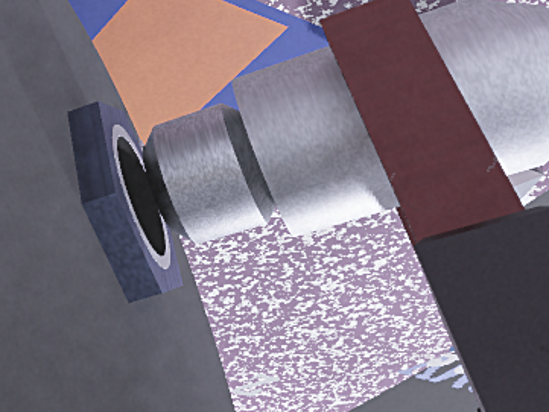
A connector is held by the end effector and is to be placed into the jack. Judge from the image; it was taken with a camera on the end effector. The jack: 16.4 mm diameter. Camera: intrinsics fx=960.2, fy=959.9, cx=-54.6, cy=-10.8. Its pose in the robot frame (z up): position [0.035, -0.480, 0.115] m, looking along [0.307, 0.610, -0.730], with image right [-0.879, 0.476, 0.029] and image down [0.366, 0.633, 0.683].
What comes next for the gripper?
It's lined up and straight, so guide it straight in.
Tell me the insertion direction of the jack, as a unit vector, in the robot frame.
[1.00, 0.00, 0.00]
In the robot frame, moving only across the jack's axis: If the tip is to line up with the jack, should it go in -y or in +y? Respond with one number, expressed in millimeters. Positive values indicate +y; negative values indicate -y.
0.0
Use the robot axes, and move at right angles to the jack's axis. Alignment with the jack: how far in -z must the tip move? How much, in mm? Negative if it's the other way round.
0.0
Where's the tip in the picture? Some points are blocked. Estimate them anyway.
(158, 189)
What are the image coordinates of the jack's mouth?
(141, 194)
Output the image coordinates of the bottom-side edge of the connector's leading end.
(173, 230)
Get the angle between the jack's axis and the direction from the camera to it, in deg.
79°
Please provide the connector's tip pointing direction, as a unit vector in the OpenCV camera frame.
[-0.88, 0.36, 0.30]
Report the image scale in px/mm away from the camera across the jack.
1.5
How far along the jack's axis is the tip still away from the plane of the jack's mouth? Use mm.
2.4 mm
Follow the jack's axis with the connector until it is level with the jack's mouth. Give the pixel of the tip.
(141, 194)
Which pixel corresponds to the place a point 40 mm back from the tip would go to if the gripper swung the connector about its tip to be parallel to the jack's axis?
(476, 88)
